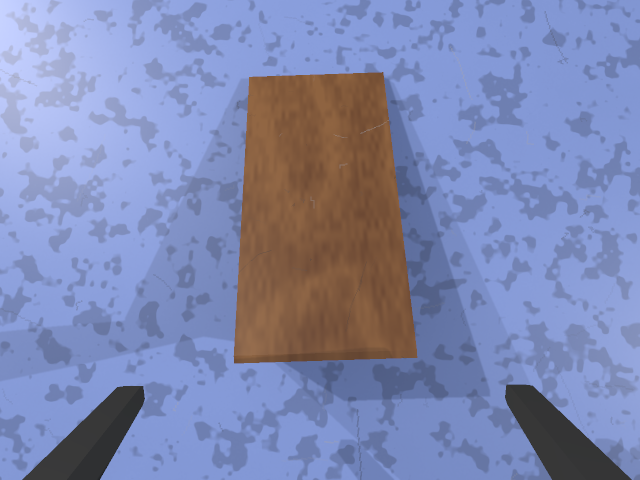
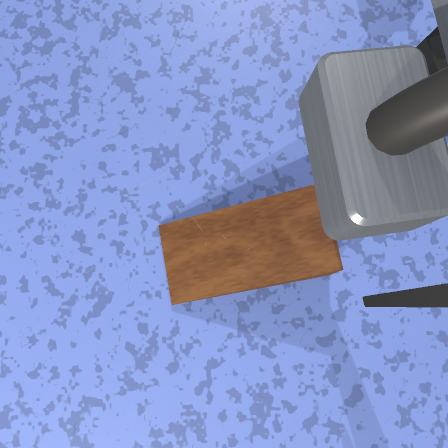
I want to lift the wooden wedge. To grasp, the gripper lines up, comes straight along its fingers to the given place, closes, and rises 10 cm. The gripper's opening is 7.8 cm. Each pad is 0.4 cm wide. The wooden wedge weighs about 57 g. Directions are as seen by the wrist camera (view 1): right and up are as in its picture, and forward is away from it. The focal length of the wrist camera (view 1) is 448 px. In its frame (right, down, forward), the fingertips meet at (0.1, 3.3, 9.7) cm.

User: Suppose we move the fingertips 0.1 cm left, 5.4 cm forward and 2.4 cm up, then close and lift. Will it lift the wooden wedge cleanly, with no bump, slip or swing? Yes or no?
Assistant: Yes

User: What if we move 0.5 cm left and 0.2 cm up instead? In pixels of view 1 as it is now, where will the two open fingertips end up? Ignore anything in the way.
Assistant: (121, 383) and (483, 381)

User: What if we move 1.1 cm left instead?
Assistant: (91, 392) and (453, 391)

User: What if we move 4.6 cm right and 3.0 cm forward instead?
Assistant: (346, 356) and (622, 355)

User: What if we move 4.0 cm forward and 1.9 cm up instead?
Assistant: (195, 284) and (451, 282)

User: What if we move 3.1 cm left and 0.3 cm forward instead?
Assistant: (12, 387) and (362, 386)

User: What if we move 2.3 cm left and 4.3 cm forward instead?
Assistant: (123, 345) and (373, 344)
